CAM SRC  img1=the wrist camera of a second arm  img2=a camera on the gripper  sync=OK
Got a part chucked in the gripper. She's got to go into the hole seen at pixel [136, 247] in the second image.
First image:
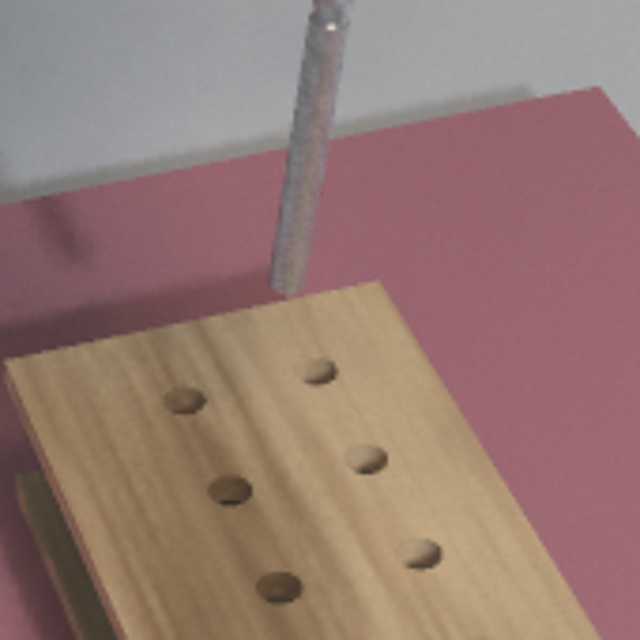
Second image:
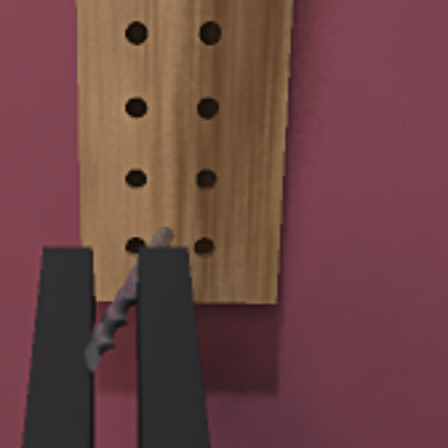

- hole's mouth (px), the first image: x=316, y=371
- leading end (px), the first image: x=285, y=285
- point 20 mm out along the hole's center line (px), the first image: x=321, y=204
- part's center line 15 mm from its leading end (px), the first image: x=309, y=144
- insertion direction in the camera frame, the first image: [-0.02, 0.66, 0.75]
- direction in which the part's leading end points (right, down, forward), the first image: [-0.14, 0.70, 0.71]
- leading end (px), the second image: x=164, y=235
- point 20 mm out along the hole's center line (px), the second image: x=132, y=274
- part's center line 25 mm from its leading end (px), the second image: x=142, y=273
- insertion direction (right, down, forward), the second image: [0.05, -0.31, 0.95]
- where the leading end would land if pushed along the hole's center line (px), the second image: x=165, y=216
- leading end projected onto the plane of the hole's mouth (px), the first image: x=283, y=424
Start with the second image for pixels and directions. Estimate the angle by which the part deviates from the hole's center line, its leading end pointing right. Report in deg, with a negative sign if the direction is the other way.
8
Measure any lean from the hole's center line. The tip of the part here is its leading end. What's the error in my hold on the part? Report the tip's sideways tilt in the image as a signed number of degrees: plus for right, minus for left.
8°
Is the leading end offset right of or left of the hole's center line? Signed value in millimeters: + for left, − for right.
-5.8
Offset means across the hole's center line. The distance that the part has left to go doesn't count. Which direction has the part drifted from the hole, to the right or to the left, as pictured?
It has drifted to the right.
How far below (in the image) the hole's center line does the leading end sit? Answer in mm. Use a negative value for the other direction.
-6.5
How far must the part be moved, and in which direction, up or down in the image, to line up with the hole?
6.5 mm down
